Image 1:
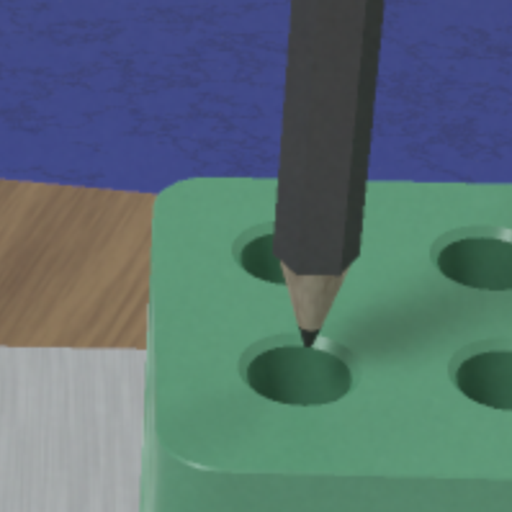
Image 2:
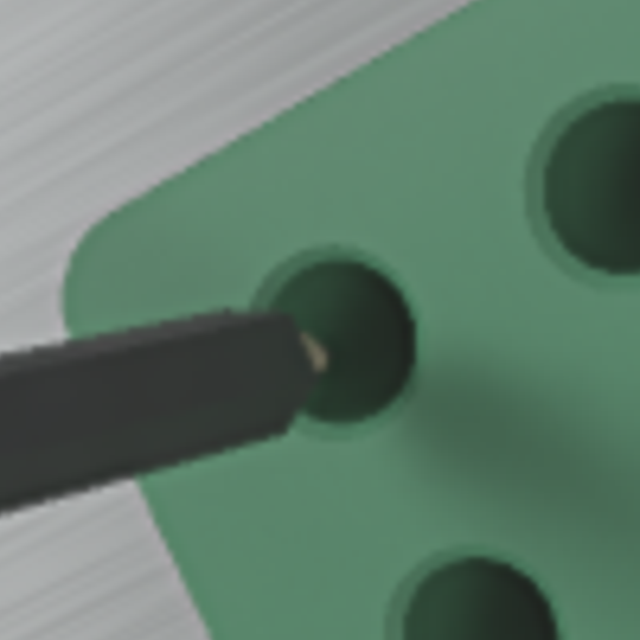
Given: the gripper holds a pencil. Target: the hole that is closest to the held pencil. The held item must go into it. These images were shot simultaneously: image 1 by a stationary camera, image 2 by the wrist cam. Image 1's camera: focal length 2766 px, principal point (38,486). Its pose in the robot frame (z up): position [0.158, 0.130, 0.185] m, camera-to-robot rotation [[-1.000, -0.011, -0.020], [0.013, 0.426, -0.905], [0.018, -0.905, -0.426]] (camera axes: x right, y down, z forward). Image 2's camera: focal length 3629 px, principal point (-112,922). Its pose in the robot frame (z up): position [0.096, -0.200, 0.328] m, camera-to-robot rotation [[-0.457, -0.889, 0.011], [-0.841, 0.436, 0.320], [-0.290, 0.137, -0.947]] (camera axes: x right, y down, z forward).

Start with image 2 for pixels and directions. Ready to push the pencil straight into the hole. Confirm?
Yes. It's lined up and straight, so guide it straight in.
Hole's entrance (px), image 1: (300,368)
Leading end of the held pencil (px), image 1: (308,345)
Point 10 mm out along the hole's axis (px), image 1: (306,296)
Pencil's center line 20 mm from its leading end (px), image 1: (321,195)
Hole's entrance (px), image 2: (333,343)
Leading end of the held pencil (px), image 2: (322,355)
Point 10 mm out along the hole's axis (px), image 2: (280,356)
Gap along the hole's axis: 3.2 mm
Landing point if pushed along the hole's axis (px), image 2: (339,351)
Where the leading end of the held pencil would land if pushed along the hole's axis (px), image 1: (306,368)
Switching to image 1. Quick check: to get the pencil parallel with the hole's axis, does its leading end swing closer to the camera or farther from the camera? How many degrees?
0°
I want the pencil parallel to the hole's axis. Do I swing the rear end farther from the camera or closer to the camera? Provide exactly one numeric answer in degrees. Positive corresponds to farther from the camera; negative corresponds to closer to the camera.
0
